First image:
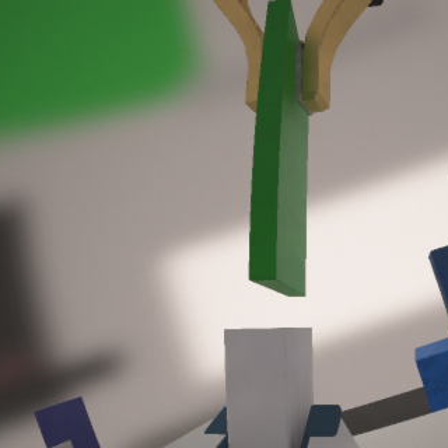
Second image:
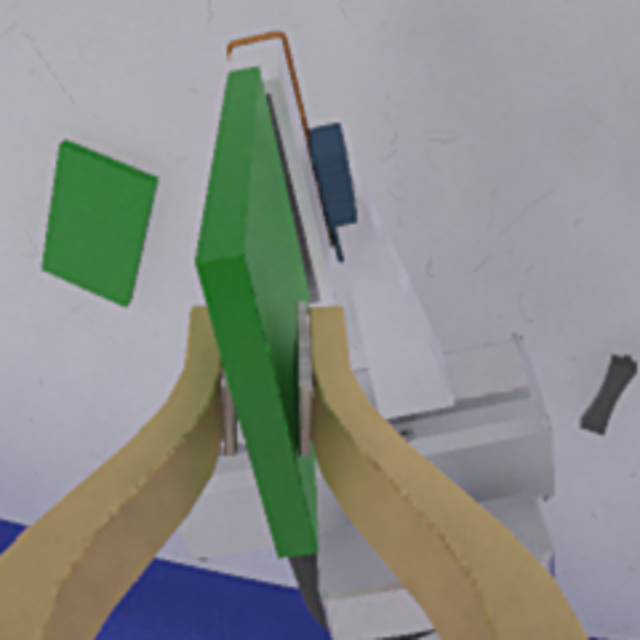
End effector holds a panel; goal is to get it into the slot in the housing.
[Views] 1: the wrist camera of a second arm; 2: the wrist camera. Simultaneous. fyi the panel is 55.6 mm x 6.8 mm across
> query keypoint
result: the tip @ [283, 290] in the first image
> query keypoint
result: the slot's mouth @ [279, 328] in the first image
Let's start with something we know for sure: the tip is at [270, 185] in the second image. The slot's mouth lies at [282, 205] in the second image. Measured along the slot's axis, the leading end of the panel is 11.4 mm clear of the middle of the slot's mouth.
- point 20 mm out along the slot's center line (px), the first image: [279, 256]
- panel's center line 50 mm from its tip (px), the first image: [286, 138]
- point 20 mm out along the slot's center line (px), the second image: [282, 243]
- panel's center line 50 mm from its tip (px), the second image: [266, 297]
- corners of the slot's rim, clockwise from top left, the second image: [239, 99], [270, 93], [321, 302], [293, 307]
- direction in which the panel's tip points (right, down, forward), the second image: [0.02, -0.46, 0.89]
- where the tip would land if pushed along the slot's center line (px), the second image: [270, 166]
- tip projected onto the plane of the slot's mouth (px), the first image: [283, 327]

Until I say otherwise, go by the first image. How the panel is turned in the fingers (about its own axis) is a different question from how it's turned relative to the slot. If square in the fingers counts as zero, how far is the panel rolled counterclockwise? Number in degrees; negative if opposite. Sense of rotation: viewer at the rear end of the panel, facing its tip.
12

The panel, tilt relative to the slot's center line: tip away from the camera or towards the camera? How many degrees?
0 degrees

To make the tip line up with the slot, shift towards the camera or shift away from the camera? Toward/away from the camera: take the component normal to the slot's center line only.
towards

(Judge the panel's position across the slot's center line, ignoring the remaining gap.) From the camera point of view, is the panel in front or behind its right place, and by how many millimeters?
Behind, 10.4 mm

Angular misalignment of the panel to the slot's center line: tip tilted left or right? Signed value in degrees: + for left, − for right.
0

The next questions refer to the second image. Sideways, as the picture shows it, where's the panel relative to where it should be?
Too far left

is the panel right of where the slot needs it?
no
